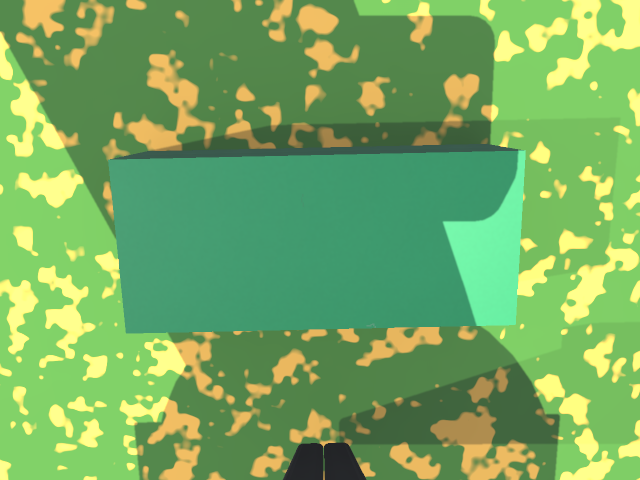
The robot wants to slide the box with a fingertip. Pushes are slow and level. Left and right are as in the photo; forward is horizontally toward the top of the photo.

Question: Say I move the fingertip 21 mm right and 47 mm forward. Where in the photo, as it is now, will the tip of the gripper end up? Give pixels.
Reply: (433, 240)

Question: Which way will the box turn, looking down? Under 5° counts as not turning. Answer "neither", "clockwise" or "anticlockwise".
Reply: anticlockwise
